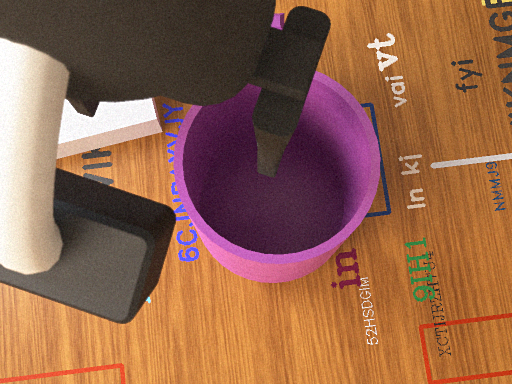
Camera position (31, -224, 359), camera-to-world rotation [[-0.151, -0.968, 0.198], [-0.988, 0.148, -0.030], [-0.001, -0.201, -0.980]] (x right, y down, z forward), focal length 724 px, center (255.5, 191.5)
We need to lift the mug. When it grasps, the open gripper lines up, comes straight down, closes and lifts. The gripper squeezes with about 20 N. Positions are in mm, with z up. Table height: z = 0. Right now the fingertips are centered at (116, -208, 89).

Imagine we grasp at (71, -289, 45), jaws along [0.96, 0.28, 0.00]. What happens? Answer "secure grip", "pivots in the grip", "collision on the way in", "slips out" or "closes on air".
collision on the way in
